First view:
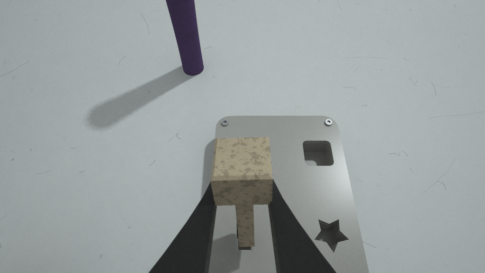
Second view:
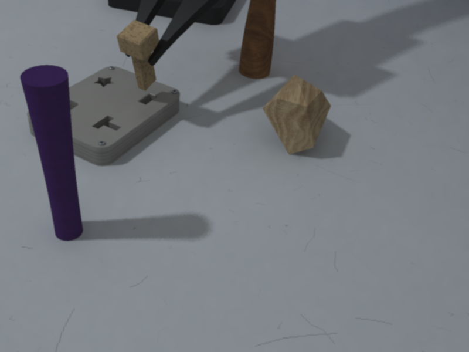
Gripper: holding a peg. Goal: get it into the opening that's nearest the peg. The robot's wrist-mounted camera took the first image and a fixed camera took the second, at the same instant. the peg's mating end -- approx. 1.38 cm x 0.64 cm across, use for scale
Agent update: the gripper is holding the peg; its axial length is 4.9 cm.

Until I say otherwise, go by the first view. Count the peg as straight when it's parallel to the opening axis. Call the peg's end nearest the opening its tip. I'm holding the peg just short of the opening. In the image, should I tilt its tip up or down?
Up
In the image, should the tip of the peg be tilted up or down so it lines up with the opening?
up
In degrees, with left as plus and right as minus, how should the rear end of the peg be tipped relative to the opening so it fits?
-3°
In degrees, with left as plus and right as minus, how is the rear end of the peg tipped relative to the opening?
+3°
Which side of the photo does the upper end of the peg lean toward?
The left.
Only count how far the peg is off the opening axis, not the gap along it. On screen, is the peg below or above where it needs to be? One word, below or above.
below
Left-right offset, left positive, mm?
-1.5 mm
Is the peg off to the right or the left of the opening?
It's off to the right.
